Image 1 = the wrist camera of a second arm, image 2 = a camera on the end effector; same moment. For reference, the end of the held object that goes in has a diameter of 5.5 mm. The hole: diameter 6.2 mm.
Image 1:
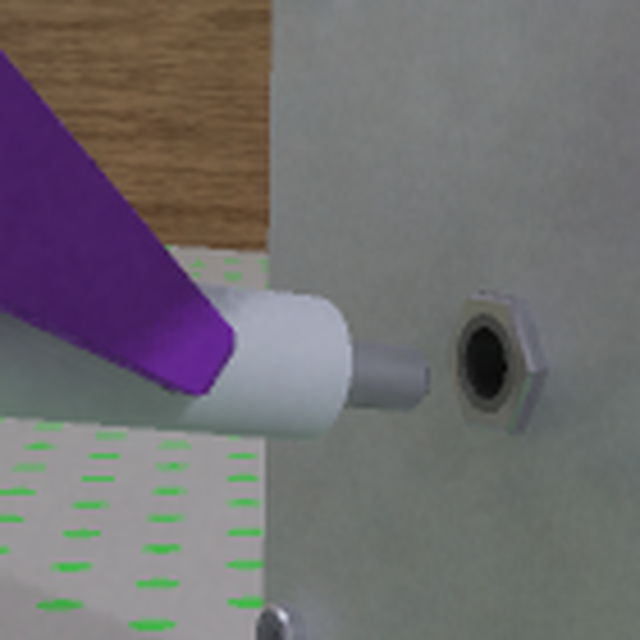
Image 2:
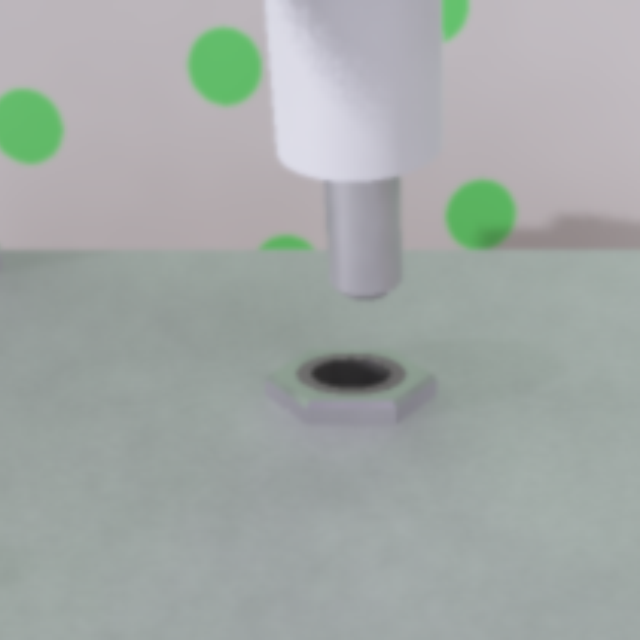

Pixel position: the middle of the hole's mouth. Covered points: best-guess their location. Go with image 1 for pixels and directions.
(485, 363)
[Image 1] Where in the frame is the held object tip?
(416, 380)
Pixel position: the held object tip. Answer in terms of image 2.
(366, 288)
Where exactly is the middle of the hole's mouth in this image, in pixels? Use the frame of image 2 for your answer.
(351, 373)
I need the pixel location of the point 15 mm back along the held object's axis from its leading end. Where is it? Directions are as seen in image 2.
(357, 88)
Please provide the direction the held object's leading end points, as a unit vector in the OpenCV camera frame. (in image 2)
[0.05, 0.73, 0.68]
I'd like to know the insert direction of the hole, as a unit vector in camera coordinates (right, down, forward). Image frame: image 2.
[0.00, 0.83, 0.56]
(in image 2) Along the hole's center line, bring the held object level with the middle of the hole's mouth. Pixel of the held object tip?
(366, 367)
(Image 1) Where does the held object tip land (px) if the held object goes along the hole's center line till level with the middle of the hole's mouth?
(477, 375)
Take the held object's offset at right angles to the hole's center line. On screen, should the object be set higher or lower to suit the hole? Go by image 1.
higher
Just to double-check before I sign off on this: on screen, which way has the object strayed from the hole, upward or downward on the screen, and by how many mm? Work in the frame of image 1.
Downward, 1 mm
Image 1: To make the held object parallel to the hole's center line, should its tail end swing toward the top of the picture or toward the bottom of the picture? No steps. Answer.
down
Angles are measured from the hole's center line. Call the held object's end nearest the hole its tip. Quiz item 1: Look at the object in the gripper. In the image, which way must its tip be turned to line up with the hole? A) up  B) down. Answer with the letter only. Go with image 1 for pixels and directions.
A
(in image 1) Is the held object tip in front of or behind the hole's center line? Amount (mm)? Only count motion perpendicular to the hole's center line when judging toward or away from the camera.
1 mm behind
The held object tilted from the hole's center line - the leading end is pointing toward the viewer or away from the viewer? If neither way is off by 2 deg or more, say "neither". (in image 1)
away
